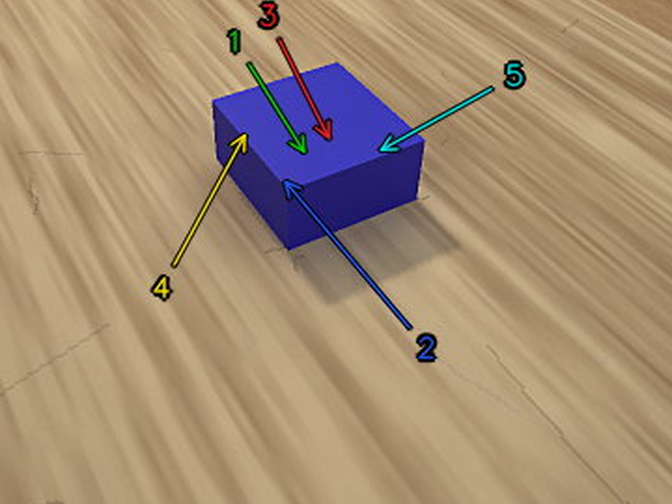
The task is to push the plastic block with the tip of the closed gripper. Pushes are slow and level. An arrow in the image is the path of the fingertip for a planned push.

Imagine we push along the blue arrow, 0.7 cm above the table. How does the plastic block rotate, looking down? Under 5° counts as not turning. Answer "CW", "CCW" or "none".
CW
